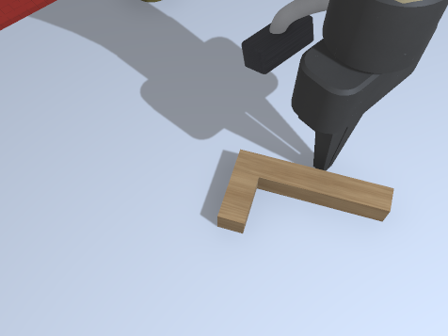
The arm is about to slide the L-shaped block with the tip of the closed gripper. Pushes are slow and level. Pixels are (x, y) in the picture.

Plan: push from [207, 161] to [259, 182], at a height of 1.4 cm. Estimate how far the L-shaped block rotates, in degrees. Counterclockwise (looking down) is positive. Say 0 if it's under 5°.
0
